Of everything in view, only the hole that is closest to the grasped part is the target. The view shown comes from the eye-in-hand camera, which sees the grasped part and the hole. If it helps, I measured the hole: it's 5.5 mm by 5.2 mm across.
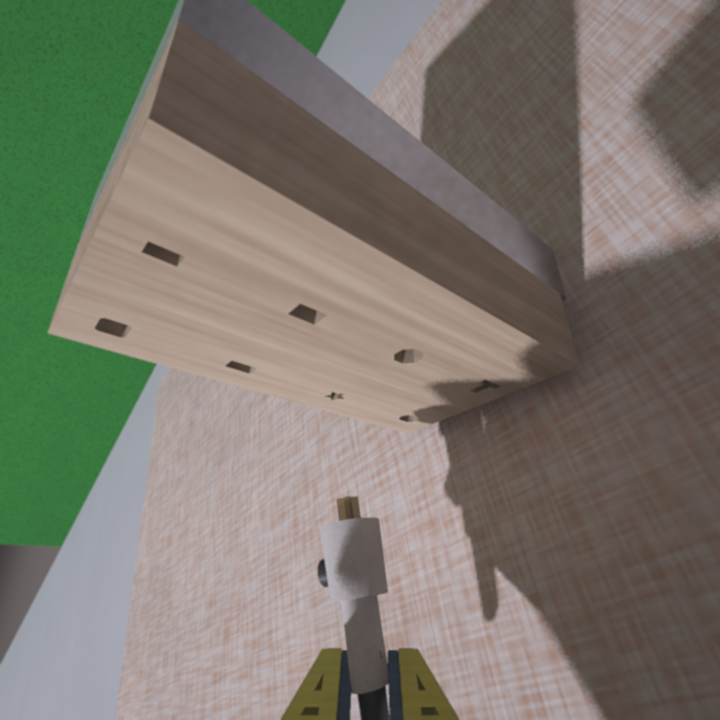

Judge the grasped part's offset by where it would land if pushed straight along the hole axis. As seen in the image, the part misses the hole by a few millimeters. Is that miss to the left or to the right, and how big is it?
To the right, 2.5 mm
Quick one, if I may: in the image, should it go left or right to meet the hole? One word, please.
left
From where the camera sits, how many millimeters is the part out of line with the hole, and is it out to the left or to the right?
2.5 mm, to the right
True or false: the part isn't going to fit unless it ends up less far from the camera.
True
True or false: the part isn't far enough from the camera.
False
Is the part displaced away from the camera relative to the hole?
Yes
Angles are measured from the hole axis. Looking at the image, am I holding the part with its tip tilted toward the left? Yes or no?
Yes
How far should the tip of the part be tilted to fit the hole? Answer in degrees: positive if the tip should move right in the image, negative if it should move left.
+7°
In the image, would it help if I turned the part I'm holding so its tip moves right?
Yes
